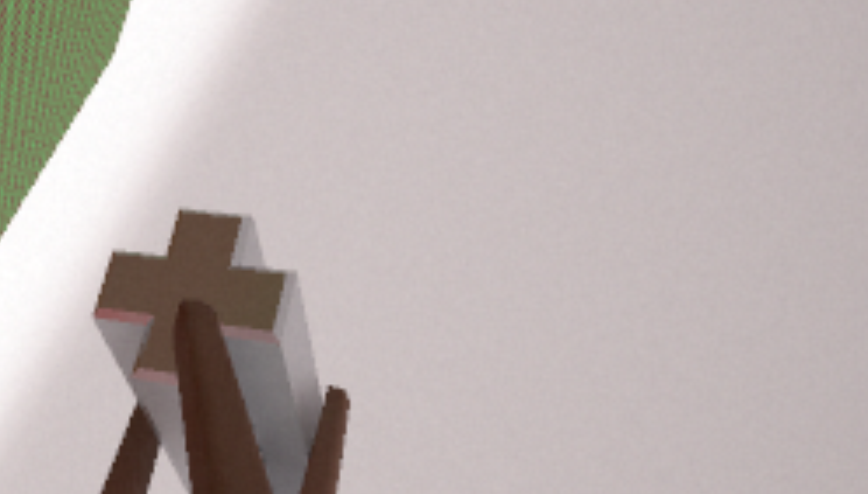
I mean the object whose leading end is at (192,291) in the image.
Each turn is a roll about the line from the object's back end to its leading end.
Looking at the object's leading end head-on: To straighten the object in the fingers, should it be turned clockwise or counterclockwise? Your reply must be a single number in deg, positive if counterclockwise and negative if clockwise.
-5

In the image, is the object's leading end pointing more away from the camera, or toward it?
Toward
